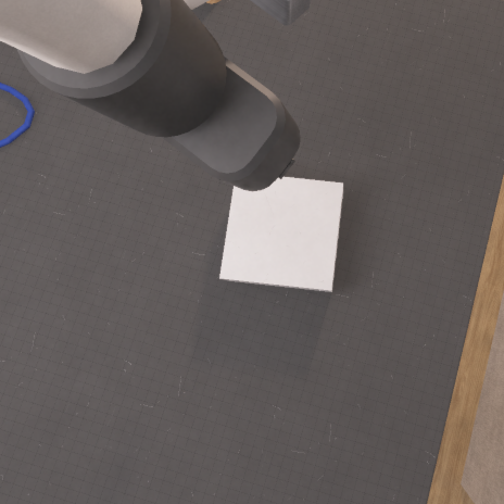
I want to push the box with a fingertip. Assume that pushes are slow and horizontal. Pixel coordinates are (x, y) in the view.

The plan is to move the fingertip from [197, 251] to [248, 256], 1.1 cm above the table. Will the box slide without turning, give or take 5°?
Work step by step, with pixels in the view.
In the view, it goes mostly right.
The center of mass is at [285, 233].
The push's line passes below the center of mass.
Pushing right, below the center of mass, turns it counterclockwise.
Answer: No.
